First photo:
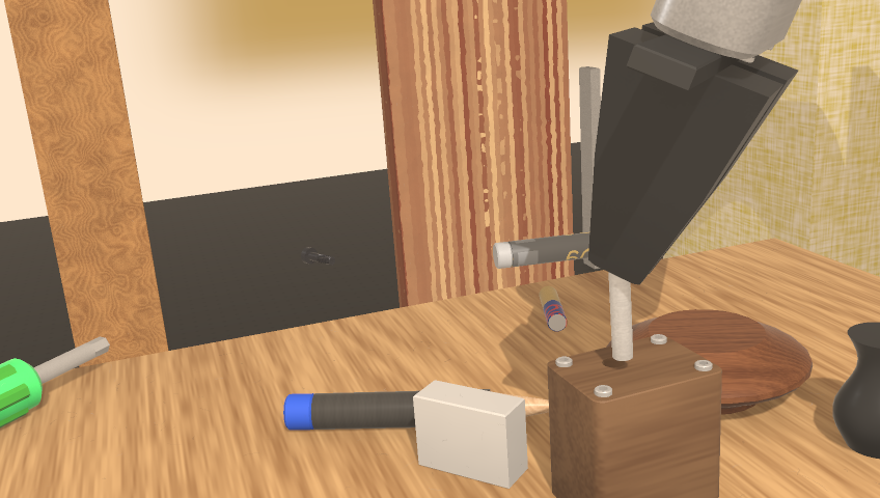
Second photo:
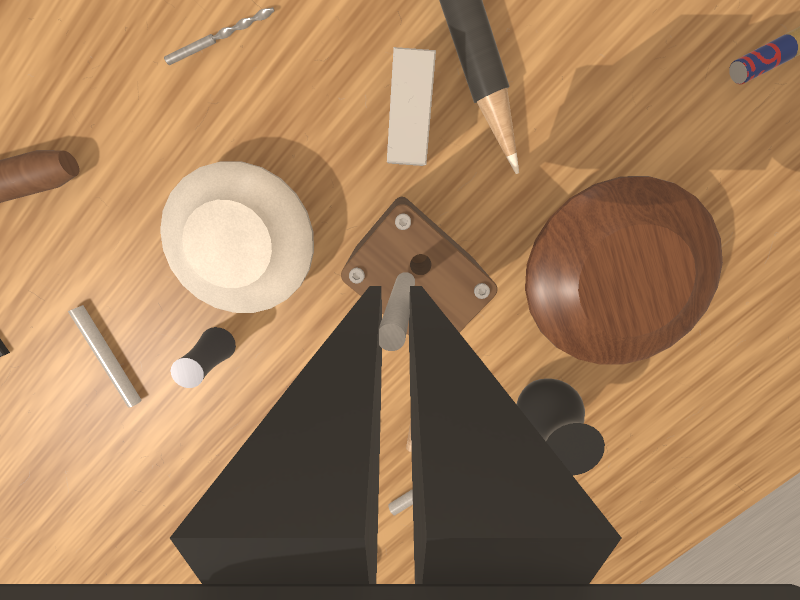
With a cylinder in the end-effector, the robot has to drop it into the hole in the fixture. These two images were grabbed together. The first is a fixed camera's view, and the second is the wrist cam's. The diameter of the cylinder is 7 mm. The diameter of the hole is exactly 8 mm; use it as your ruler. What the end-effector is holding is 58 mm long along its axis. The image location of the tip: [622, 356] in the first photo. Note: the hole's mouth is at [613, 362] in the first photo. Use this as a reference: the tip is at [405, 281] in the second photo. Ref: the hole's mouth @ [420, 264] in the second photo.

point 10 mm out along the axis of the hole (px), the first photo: [613, 336]
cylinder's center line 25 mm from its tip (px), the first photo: [620, 289]
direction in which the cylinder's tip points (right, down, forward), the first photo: [0.11, 0.93, 0.35]
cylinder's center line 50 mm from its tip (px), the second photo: [393, 327]
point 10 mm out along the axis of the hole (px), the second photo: [422, 270]
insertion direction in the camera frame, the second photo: [0.01, -0.28, 0.96]
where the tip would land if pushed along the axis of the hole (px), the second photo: [405, 278]
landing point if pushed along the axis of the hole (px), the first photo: [622, 371]

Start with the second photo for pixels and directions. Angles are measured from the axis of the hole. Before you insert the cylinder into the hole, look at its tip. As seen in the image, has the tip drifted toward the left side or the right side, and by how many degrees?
The right side, 4 degrees

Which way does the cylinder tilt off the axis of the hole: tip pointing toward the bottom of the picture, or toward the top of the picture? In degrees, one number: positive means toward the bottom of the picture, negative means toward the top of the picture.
0

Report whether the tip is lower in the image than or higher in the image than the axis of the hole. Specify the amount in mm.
lower, 5.1 mm

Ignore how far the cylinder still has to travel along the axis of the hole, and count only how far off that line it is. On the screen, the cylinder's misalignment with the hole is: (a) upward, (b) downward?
(b) downward

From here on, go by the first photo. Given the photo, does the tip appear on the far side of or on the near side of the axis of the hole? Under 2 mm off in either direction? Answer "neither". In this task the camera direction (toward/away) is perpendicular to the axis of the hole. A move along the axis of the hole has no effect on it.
near side

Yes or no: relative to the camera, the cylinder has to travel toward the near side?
No
